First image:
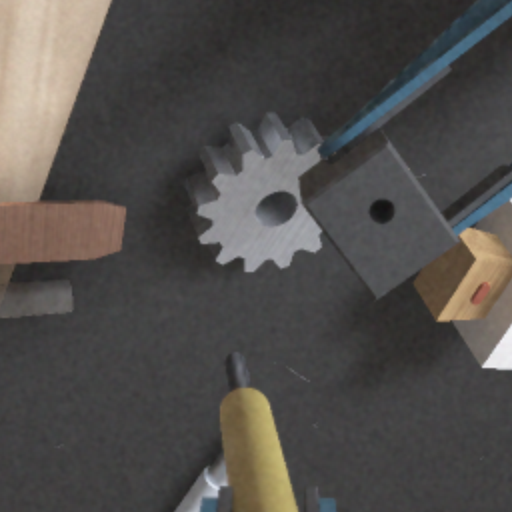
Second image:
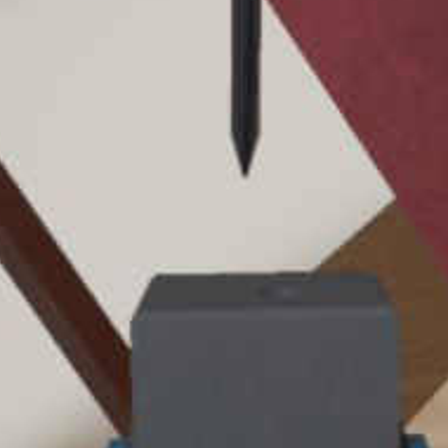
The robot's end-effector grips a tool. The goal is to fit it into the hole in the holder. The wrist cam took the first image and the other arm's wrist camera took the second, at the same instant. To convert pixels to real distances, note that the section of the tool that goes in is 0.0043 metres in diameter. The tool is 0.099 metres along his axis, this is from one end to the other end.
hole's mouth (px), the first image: (382,211)
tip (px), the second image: (245,177)
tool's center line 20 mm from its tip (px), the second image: (245,39)
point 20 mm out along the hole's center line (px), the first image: (392,234)
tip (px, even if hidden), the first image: (233,354)
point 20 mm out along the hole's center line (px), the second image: (279,109)

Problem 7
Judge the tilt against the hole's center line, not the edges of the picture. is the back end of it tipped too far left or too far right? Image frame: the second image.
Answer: right

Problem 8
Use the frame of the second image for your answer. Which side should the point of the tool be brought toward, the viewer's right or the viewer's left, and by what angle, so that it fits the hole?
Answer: The viewer's right, 2°
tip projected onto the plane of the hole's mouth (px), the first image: (235,340)
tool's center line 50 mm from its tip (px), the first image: (248,433)
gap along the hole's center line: 8 mm

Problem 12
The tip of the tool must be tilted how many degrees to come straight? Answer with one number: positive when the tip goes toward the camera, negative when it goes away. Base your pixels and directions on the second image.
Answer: +8°
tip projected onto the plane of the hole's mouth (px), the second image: (246,233)

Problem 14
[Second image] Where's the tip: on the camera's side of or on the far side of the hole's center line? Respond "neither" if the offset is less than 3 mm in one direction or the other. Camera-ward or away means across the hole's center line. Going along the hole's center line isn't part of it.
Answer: far side
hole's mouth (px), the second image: (283,291)
